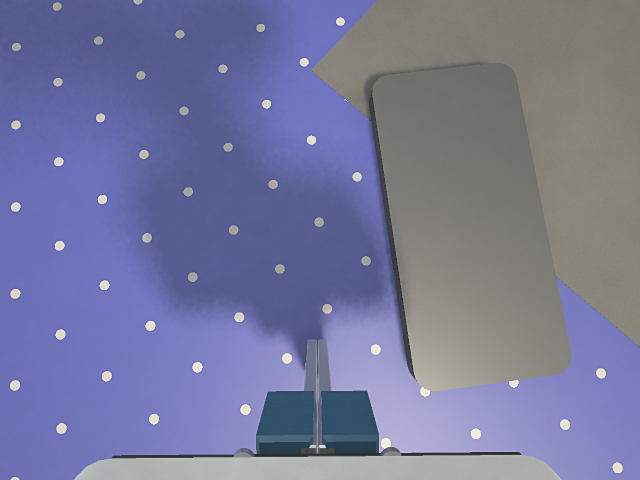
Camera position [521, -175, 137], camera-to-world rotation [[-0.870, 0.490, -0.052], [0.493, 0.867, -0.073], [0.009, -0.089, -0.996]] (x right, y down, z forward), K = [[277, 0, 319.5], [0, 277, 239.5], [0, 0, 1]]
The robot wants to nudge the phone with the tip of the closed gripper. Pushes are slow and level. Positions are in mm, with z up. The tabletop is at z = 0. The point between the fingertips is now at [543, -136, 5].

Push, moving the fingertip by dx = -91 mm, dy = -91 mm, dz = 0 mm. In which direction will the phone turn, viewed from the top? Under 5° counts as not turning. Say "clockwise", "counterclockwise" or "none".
clockwise

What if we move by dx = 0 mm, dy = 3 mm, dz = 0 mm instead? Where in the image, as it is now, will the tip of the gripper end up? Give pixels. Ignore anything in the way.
[320, 366]
